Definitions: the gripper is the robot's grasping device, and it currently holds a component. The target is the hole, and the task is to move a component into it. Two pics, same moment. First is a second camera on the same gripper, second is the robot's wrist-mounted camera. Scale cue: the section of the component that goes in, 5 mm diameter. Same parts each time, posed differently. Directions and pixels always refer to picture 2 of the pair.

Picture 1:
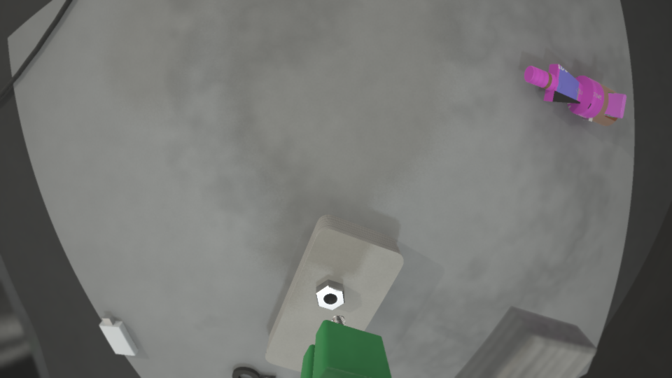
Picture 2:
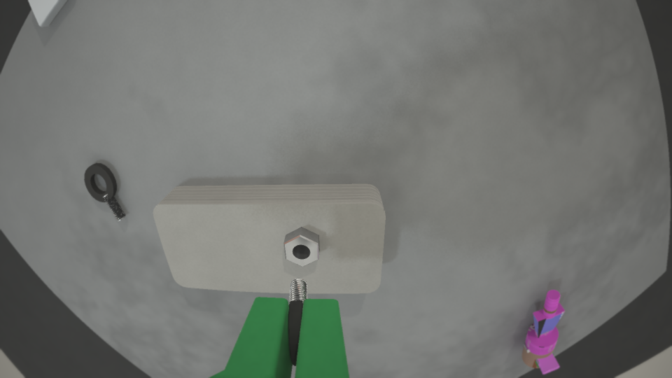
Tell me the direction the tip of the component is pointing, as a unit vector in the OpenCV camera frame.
[-0.07, -0.48, 0.88]

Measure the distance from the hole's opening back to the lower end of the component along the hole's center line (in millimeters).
12.1 mm

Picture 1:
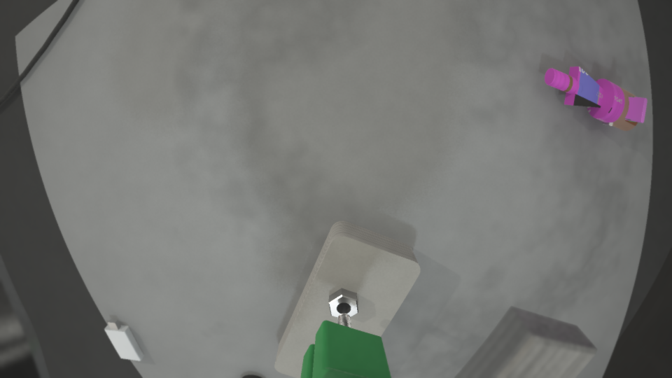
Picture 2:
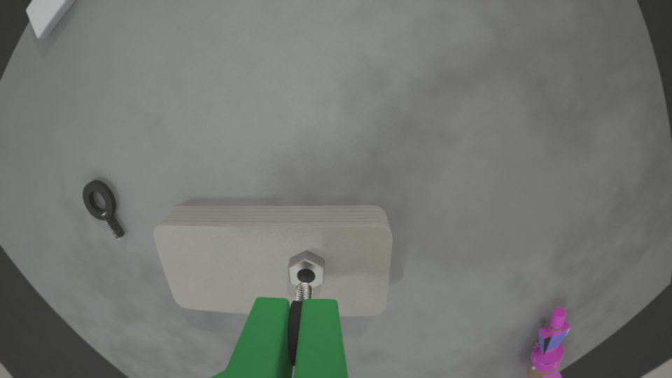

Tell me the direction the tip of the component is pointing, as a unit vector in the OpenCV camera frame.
[0.00, -0.39, 0.92]

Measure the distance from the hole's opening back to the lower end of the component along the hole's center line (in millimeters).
5.9 mm

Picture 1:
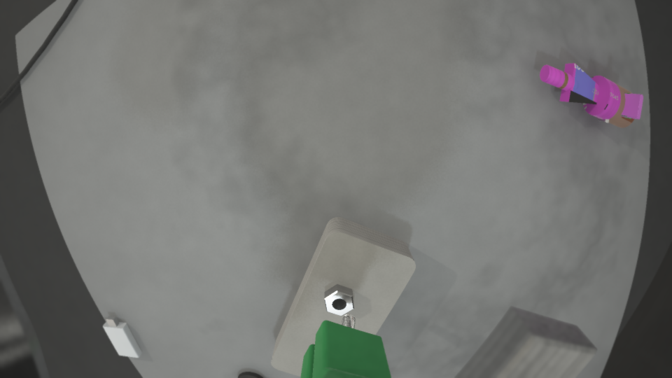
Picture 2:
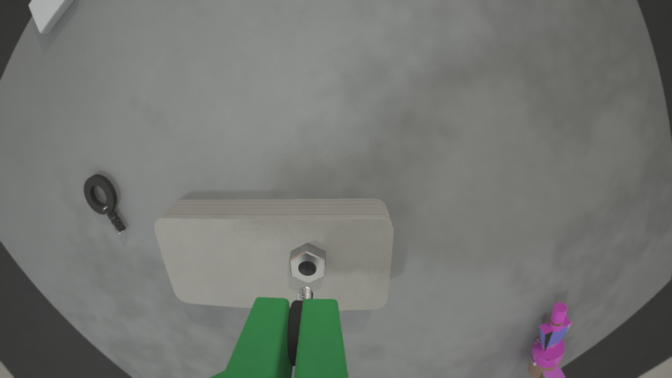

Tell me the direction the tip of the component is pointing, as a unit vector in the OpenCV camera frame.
[0.02, -0.29, 0.96]

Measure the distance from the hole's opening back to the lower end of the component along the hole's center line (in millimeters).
7.3 mm

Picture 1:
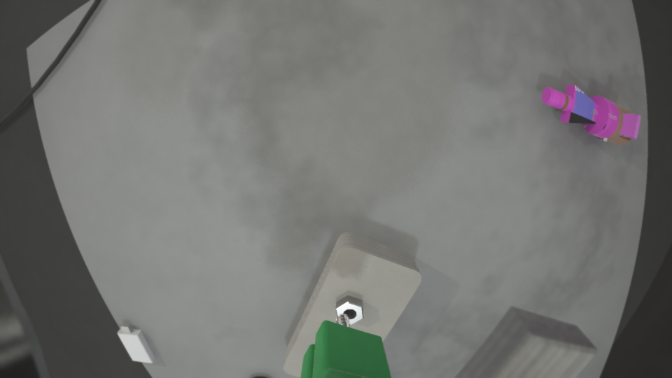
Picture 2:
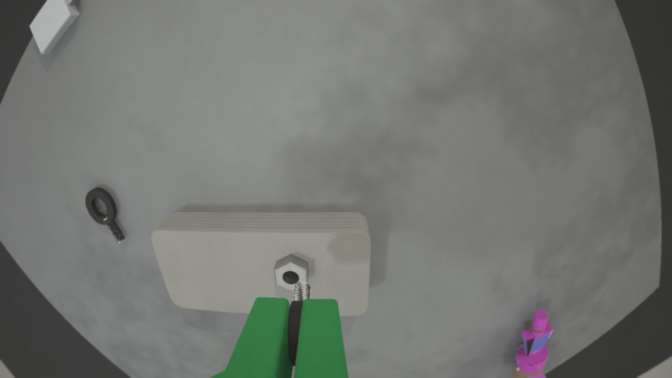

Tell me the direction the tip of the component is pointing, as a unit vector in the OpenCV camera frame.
[-0.02, -0.41, 0.91]

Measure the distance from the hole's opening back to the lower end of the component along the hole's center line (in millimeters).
11.8 mm

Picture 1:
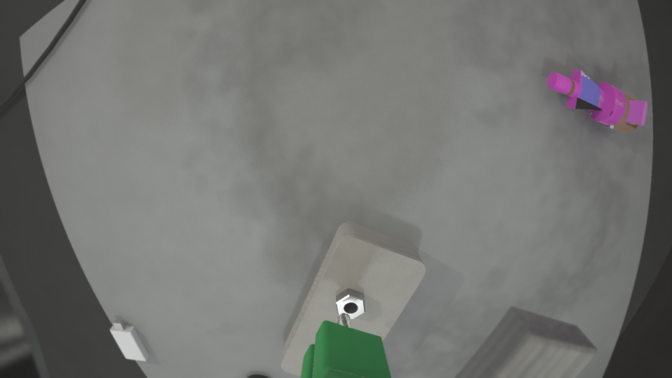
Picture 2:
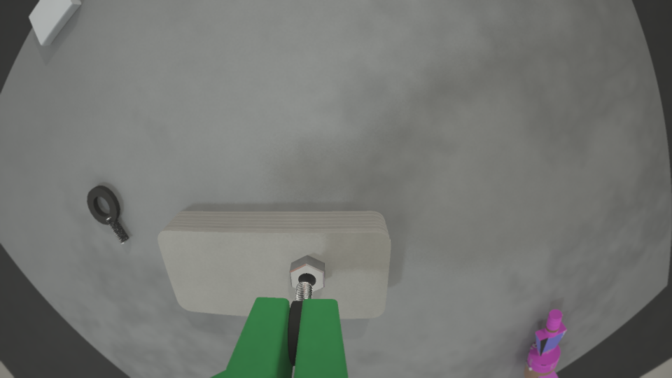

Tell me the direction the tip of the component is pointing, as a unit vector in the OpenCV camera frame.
[0.00, -0.40, 0.91]

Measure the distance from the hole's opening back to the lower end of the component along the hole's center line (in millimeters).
7.6 mm

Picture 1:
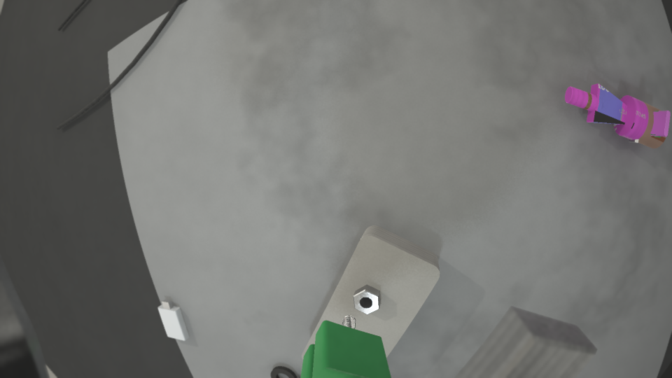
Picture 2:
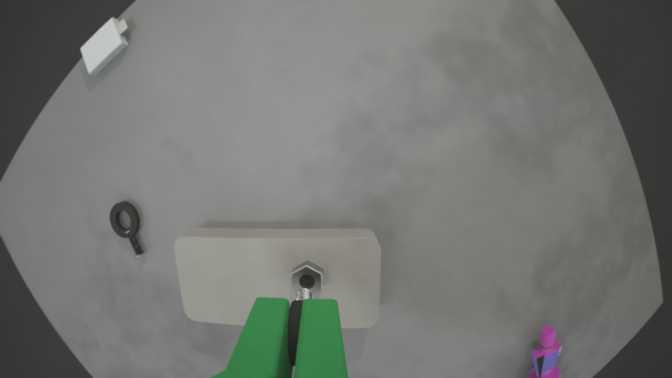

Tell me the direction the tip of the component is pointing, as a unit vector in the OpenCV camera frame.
[0.00, -0.27, 0.96]

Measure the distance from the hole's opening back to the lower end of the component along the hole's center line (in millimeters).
18.9 mm
